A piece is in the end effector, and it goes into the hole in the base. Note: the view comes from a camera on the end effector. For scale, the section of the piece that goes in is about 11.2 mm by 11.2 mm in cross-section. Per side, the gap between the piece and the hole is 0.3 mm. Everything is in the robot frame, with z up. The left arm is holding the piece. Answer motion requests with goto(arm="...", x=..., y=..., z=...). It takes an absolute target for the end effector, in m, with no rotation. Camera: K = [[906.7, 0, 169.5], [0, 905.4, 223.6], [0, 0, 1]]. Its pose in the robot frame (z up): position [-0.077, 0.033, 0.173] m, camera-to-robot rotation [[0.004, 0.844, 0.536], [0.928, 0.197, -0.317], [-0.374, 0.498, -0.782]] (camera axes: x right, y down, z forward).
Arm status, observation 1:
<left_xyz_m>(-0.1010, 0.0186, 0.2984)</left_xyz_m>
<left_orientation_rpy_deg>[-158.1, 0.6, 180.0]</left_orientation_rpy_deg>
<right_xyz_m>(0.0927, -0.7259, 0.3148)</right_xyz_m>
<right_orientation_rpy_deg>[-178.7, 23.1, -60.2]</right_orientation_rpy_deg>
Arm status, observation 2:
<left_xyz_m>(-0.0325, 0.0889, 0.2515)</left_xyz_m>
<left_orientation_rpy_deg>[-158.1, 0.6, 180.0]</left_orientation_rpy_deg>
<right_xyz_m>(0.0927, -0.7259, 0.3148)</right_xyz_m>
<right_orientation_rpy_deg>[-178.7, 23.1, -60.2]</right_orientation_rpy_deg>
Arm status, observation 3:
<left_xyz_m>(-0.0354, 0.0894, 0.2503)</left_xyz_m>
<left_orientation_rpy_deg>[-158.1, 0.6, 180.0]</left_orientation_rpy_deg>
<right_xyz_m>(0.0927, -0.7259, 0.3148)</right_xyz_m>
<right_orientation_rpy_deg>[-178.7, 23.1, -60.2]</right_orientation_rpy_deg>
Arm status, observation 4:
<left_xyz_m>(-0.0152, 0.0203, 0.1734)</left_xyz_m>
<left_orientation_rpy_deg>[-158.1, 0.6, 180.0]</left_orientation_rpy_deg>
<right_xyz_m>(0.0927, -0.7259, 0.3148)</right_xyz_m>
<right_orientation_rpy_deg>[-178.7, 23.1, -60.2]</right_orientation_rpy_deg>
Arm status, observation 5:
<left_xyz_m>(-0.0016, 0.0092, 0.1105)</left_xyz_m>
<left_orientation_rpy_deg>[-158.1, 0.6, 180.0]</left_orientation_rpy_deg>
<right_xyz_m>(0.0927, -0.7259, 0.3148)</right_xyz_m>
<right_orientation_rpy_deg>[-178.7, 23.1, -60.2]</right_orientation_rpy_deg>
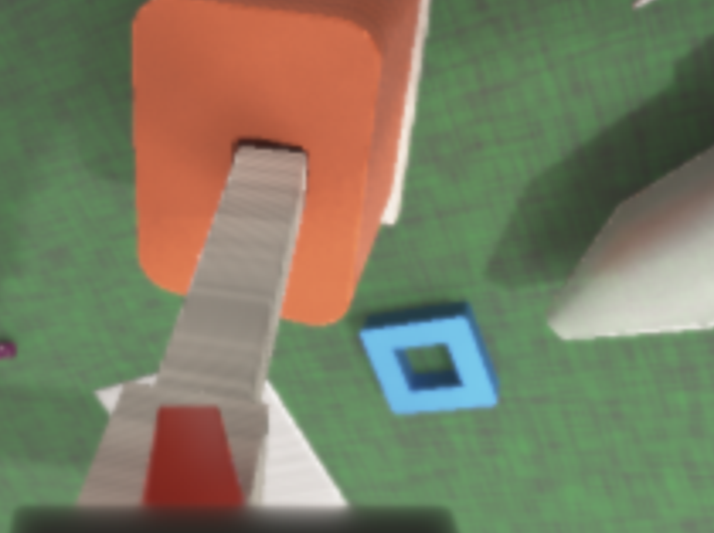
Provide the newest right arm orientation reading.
[-178.7, 23.1, -60.2]
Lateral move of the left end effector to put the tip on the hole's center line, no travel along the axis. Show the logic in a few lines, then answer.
Now at (-0.0016, 0.0092, 0.1105)
Move by (-0.0001, -0.0007, 0.0000)
x: -0.0016 - 0.0001 = -0.0017
y: 0.0092 - 0.0007 = 0.0085
z: 0.1105 + 0.0000 = 0.1105
Answer: goto(arm="left", x=-0.0017, y=0.0085, z=0.1105)
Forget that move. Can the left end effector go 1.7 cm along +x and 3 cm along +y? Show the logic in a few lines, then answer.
Now at (-0.0016, 0.0092, 0.1105)
Move by (0.0170, 0.0300, 0.0000)
x: -0.0016 + 0.0170 = 0.0154
y: 0.0092 + 0.0300 = 0.0392
z: 0.1105 + 0.0000 = 0.1105
Answer: goto(arm="left", x=0.0154, y=0.0392, z=0.1105)
